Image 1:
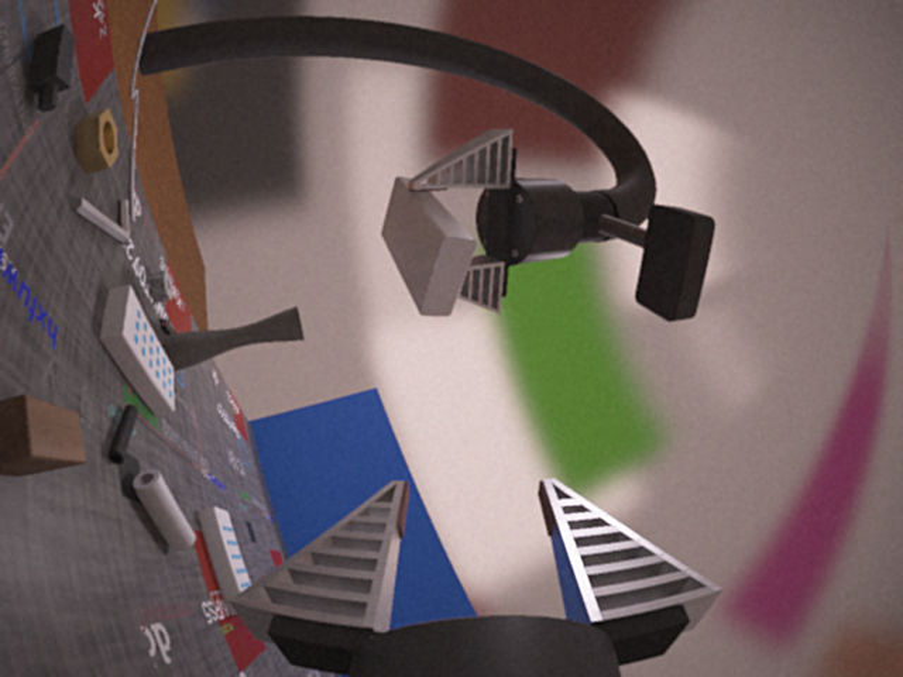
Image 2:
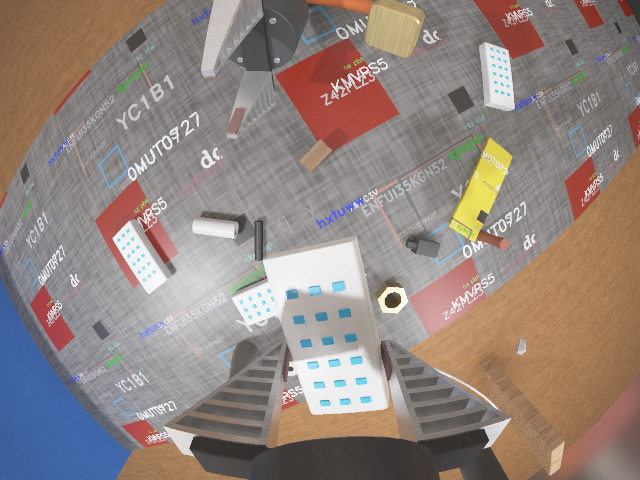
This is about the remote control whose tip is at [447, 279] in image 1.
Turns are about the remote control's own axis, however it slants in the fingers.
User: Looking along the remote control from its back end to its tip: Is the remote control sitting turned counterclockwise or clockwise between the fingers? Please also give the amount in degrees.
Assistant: Counterclockwise, 11°

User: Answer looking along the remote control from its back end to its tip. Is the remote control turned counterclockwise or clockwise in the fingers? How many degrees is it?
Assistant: Counterclockwise, 11°

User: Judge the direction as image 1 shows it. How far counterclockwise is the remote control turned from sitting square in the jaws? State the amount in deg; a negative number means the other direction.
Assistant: -11

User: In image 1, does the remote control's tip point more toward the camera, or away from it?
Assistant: Toward
